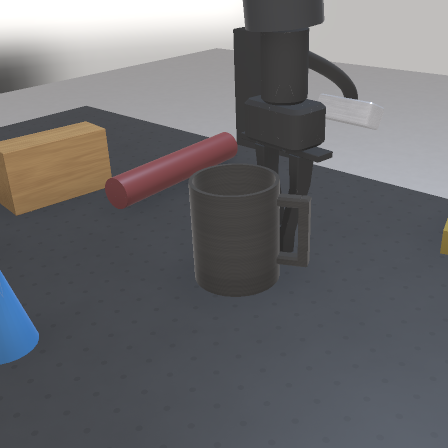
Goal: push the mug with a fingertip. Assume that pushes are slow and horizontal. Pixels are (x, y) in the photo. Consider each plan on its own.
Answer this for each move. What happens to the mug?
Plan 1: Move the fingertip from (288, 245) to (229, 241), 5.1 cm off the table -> It slides, and turns clockwise by about 40° (seen from above).
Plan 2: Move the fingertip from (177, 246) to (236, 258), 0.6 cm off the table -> It slides, and turns clockwise by about 20° (seen from above).
